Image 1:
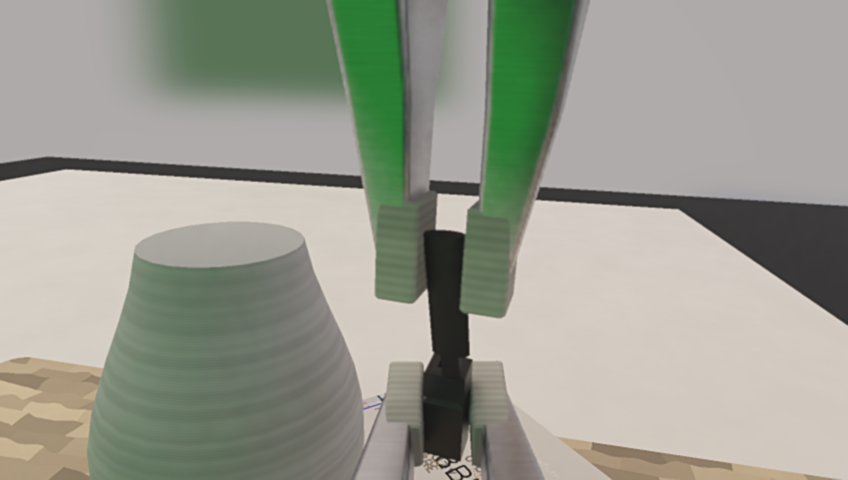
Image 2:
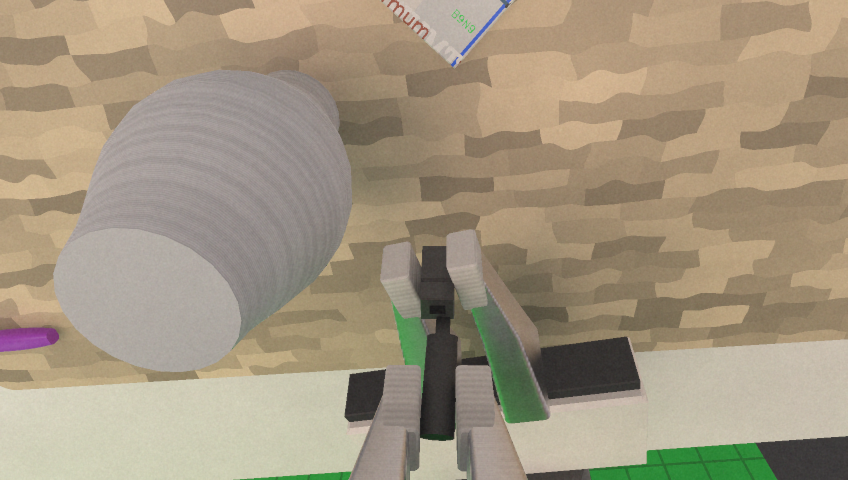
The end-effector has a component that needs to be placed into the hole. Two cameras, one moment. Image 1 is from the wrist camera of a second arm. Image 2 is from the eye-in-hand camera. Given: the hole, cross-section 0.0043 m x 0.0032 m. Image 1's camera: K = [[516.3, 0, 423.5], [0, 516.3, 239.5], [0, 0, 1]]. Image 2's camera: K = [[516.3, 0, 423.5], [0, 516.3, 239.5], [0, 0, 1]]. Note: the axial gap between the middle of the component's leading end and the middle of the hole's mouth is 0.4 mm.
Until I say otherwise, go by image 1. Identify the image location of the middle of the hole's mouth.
(448, 364)
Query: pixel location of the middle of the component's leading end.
(452, 373)
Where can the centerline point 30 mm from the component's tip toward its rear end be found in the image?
(444, 246)
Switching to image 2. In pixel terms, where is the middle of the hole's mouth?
(437, 309)
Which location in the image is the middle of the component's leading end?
(443, 319)
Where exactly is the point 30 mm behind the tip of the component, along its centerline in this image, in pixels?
(437, 425)
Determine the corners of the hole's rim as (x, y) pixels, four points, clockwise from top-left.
(429, 305), (445, 305), (445, 314), (429, 313)
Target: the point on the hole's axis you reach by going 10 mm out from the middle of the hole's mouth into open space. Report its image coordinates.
(437, 338)
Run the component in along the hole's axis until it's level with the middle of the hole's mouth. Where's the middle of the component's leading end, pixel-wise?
(443, 318)
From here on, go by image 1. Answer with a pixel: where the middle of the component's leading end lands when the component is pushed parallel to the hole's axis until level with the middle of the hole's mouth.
(452, 374)
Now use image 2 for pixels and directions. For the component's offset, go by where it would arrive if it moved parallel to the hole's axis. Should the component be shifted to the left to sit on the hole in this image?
Yes
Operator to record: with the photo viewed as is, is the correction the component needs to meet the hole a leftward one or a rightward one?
Leftward
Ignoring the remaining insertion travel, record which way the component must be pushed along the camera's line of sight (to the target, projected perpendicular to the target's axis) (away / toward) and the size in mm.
Toward, 3.4 mm
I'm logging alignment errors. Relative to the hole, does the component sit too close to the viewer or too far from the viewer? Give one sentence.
It sits too far from the viewer.
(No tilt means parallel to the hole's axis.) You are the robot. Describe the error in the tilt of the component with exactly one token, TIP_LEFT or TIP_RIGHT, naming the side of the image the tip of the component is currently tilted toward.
TIP_RIGHT
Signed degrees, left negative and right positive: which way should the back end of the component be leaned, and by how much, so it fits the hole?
+3°
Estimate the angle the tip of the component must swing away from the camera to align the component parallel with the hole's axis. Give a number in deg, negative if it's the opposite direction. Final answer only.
6
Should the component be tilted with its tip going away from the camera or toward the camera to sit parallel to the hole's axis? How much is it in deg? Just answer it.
away, 6°
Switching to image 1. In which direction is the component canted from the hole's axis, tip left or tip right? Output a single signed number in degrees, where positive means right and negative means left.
4
